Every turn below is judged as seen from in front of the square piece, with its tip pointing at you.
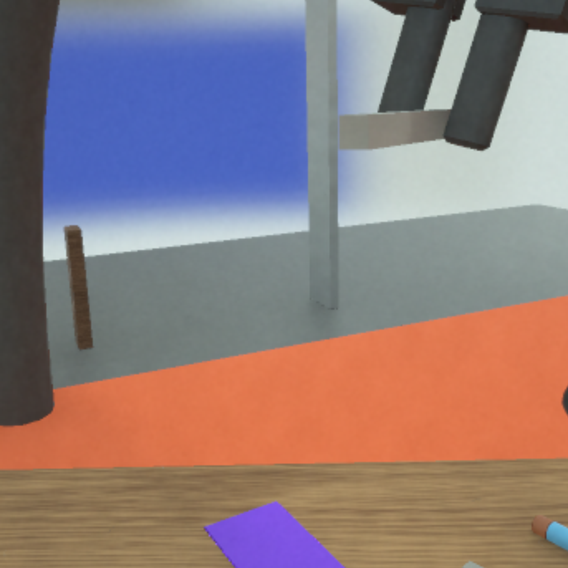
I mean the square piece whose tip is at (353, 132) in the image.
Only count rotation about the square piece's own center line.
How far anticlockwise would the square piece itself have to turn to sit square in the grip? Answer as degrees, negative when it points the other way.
-11
